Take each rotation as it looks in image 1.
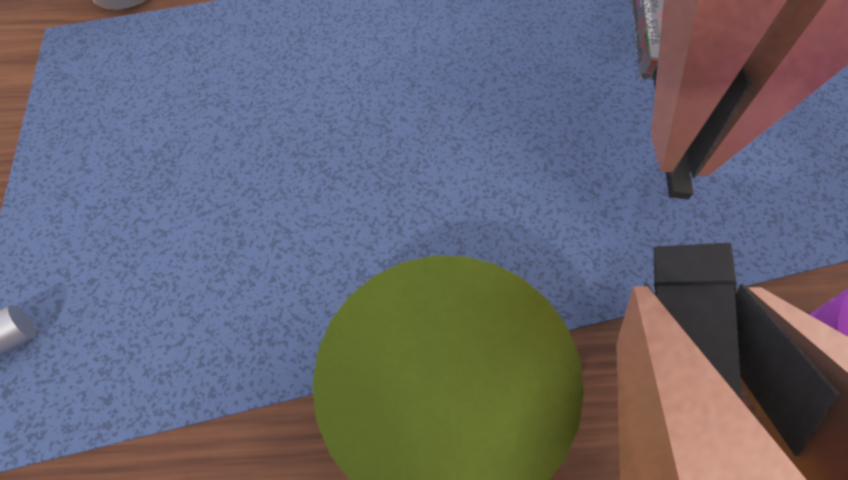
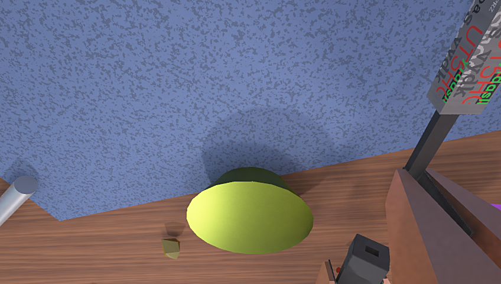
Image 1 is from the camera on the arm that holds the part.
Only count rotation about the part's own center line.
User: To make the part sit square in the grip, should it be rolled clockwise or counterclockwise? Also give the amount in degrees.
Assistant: 24° clockwise
